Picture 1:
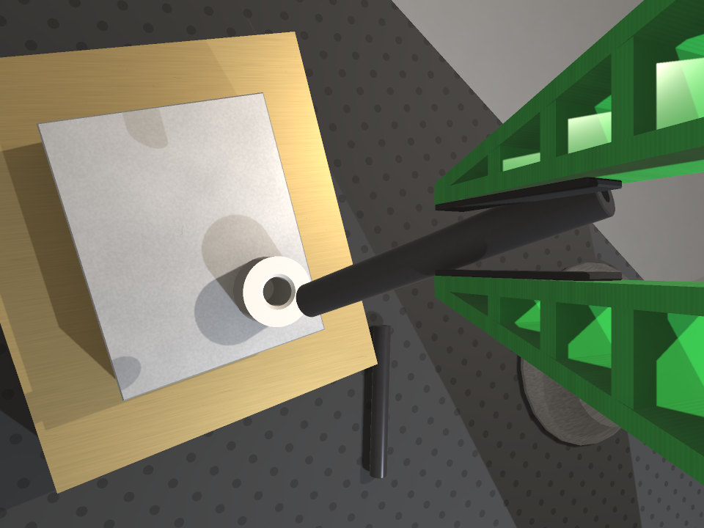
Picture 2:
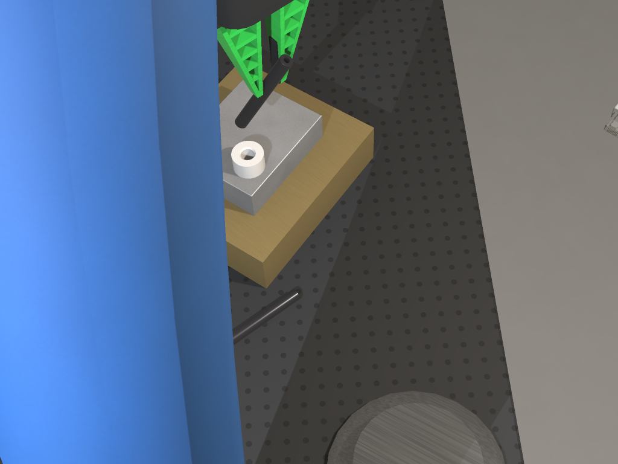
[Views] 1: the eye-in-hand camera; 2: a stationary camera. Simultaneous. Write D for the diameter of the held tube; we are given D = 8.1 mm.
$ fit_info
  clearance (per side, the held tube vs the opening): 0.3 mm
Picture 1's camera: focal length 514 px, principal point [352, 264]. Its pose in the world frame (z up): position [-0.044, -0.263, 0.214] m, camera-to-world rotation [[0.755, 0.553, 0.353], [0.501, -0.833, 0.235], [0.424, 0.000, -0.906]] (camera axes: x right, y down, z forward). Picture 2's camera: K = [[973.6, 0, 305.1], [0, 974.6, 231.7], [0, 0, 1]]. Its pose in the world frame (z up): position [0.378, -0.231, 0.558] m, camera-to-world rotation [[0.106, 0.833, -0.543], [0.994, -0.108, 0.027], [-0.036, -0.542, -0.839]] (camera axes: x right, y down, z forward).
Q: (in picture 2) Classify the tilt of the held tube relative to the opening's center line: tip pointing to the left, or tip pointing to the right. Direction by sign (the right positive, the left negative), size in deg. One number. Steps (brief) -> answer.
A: Tip at [241, 122]
50 mm back along its center line: [273, 78]
If it were straight, that would be at [232, 66]
The difference has a component of 38.3 px to the right
At about 1.77 px/mm, that's 38.3 / 1.77 = 21.6 mm
Its rear end leans asin(21.6 / 50) = 26° that way, so its tip points to the left
So: -26

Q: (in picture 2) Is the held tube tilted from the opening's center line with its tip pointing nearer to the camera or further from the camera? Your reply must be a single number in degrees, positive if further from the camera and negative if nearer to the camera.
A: +10

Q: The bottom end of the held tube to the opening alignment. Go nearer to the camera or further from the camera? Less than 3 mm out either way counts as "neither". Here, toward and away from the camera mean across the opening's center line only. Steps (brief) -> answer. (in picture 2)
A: Picture 2: tip at [241, 122], opening at [247, 153]
Picture 1: tip at [309, 300], opening at [278, 291]
Let g be the gap along the axis, d the offset away from picture 2's camera, and s the offset to the right in picture 2
s ≈ -1.3 mm
In picture 2 it looks 19.1 mm out along the axis: 0.61 g + 0.79 d = 19.1
In picture 1 it looks 7.6 mm out along the axis: 0.3 g - 0.89 d + 0.34 s = 7.6
Solving: g = 29.9 mm, d = 1.1 mm
So: neither

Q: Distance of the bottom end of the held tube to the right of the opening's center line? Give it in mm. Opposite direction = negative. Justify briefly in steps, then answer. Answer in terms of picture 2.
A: Tip at [241, 122], opening at [247, 153]
Gap along the axis ≈ 29.9 mm
Pushed straight in, it lands at [245, 152]
Its miss has a component of 2.0 px to the left
Scale that way ≈ 1.58 px/mm
Offset = 2.0 / 1.58 = 1.3 mm
So: -1.3

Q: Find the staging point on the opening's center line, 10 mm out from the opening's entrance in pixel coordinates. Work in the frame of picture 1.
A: [289, 293]

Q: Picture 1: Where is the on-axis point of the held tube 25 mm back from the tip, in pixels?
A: [387, 271]

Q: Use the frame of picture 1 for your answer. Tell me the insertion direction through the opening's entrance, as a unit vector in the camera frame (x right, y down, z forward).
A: [-0.42, 0.00, 0.91]

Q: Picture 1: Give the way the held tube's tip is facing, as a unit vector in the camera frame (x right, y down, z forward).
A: [-0.70, 0.29, 0.65]

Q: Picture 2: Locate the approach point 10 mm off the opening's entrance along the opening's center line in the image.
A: [246, 143]

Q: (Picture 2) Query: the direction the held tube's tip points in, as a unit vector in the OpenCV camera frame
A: [-0.42, 0.41, 0.81]

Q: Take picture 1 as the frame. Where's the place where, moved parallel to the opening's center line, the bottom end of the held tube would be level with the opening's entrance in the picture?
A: [273, 293]
